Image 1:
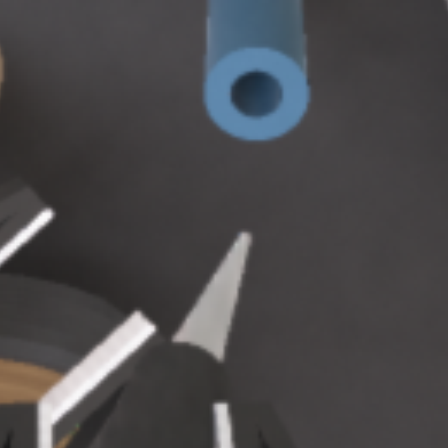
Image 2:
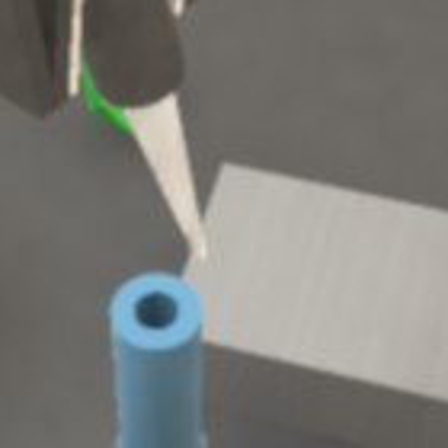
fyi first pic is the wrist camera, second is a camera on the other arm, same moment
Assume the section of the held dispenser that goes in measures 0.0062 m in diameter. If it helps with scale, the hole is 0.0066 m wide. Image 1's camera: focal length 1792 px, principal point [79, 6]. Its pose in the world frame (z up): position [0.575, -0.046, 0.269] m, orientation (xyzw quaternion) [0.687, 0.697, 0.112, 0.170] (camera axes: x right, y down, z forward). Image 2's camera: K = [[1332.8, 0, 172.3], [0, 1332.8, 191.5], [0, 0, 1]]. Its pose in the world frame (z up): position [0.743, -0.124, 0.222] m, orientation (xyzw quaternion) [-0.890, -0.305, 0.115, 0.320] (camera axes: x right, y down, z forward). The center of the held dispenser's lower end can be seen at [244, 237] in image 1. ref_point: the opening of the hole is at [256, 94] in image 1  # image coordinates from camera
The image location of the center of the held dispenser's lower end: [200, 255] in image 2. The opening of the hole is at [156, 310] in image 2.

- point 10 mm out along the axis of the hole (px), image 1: [256, 130]
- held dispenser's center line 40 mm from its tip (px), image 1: [174, 405]
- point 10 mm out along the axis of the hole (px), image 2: [155, 268]
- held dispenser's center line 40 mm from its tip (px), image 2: [131, 49]
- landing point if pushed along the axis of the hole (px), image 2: [199, 347]
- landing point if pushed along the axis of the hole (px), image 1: [244, 153]

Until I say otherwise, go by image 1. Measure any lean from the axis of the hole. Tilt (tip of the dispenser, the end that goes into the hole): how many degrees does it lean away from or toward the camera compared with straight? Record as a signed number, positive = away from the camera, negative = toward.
6.2°

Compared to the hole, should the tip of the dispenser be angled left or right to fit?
Left.

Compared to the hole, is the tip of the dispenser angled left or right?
Right.

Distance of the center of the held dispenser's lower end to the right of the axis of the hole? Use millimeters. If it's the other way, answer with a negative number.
-1.5

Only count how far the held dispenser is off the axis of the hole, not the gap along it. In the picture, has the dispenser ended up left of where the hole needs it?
Yes

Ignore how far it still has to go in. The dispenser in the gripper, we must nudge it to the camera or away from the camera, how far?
To the camera, 8.5 mm.

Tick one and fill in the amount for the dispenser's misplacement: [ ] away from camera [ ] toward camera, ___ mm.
Away from camera, 8.5 mm

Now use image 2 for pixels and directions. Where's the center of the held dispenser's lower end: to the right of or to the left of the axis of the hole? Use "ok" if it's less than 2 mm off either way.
right

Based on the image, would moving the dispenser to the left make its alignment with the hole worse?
No

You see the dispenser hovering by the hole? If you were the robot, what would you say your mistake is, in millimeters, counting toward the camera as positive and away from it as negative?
+6.2 mm
